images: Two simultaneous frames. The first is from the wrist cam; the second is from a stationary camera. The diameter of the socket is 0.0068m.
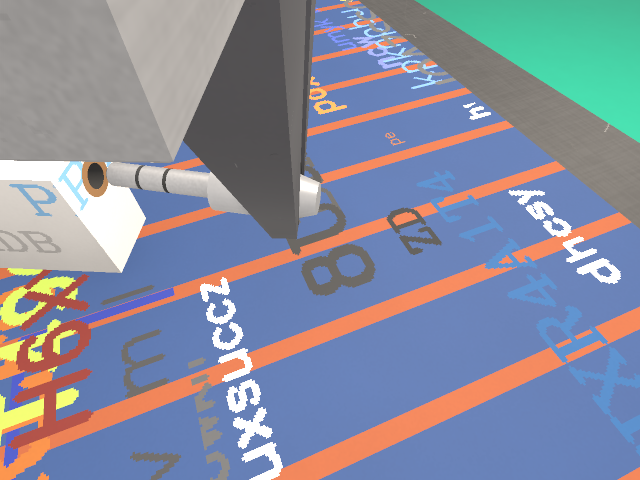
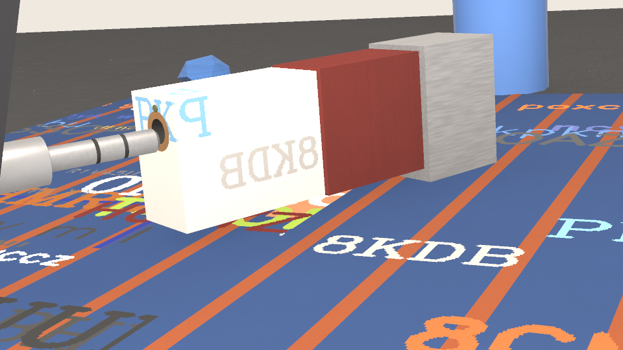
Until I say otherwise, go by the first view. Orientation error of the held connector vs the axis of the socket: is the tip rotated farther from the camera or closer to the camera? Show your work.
If it were straight, the held connector would be seen about 59° from end-on
It's seen about 54° from end-on
Its rear end leans 59 - 54 = 5° closer to the camera, so its tip points farther from the camera
So: farther

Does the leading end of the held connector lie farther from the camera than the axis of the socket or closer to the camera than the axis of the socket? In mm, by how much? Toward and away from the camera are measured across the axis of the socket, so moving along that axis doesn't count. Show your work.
The first view: tip at (111, 173), socket at (95, 176)
The second view: tip at (156, 139), socket at (158, 131)
Let g be the gap along the axis, d the offset away from the first view's camera, and s the offset downward in the first view
s ≈ -0.7 mm
In the first view it looks 3.7 mm out along the axis: 0.84 g + 0.55 d = 3.7
In the second view it looks 0.9 mm out along the axis: 0.88 g - 0.28 d + 0.39 s = 0.9
Solving: g = 2.3 mm, d = 3.2 mm
So: 3.2 mm farther

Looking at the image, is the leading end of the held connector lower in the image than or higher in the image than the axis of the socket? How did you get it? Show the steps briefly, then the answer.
Tip at (111, 173), socket at (95, 176)
Gap along the axis ≈ 2.4 mm
Pushed straight in, it lands at (103, 173)
Its miss has a component of 2.9 px up in the image
Scale that way ≈ 3.84 px/mm
Offset = 2.9 / 3.84 = 0.8 mm
So: higher

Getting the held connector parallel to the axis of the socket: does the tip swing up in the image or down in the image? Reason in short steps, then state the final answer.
Tip at (111, 173)
50 mm back along its center line: (293, 195)
If it were straight, that would be at (296, 178)
The difference has a component of 17.5 px down in the image
At about 3.96 px/mm, that's 17.5 / 3.96 = 4.4 mm
Its rear end leans asin(4.4 / 50) = 5° that way, so its tip points up in the image
So: down
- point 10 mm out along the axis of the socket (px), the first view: (132, 177)
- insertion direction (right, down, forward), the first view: [-1.00, -0.04, 0.06]
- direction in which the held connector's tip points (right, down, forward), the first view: [-0.98, -0.14, 0.14]
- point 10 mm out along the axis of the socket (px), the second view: (124, 138)
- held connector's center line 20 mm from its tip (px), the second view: (83, 153)
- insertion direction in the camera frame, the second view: [0.77, -0.21, 0.60]
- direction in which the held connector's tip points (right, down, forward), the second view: [0.85, -0.19, 0.50]
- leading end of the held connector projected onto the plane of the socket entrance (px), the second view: (164, 138)

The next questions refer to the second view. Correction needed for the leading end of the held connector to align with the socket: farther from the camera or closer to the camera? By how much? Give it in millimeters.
2.4 mm farther

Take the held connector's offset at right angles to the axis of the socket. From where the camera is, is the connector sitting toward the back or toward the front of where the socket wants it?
front
